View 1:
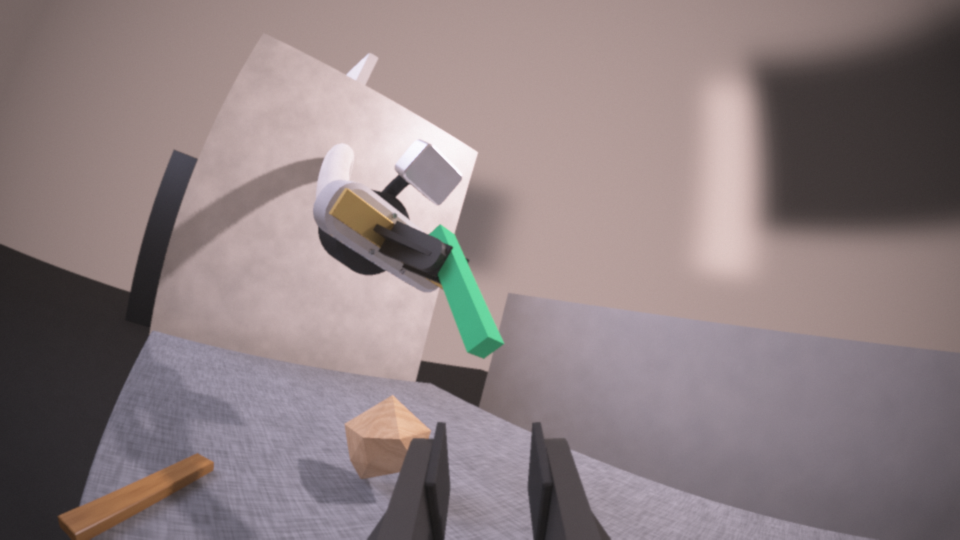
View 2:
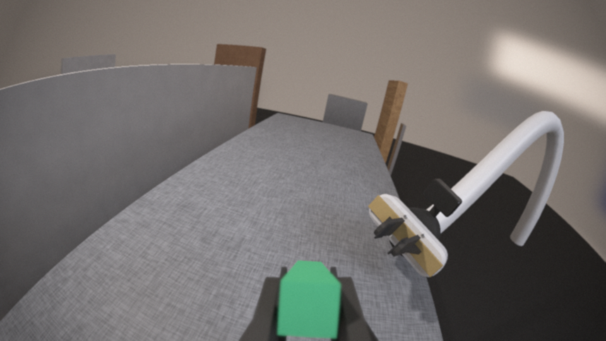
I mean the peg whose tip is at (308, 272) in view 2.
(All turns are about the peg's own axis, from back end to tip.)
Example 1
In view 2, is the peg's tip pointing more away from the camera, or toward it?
away
